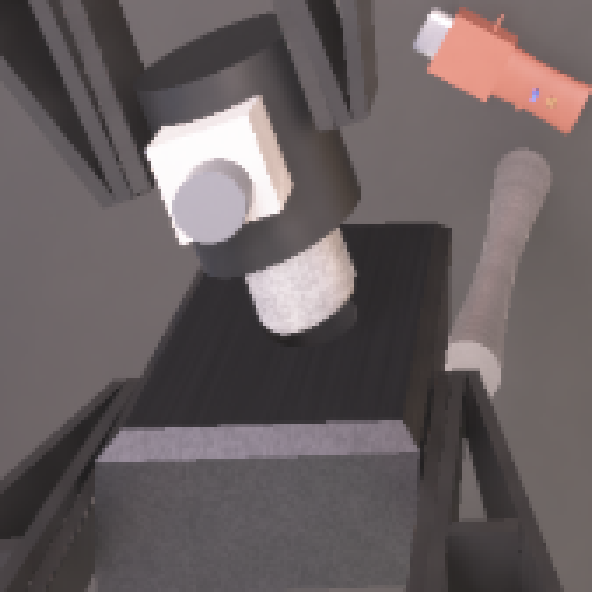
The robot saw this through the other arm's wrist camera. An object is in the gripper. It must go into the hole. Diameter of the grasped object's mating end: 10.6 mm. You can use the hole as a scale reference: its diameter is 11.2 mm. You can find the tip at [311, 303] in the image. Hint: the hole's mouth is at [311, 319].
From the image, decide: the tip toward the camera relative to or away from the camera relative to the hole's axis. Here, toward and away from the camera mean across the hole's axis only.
toward
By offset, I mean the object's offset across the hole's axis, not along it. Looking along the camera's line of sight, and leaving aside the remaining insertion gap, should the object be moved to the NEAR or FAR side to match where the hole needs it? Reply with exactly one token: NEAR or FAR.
FAR
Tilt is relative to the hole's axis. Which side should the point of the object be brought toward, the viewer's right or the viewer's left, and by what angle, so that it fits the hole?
The viewer's left, 19°
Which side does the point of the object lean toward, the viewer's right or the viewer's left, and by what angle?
The viewer's right, 19°
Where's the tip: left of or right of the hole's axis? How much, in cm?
0.00 cm
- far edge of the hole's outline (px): [311, 293]
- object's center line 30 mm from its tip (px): [219, 52]
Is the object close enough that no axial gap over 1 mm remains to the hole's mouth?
no
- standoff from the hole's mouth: 1.07 cm
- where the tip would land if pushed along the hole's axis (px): [311, 396]
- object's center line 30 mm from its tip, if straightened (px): [311, 36]
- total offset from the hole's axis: 1.48 cm
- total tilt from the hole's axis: 19°
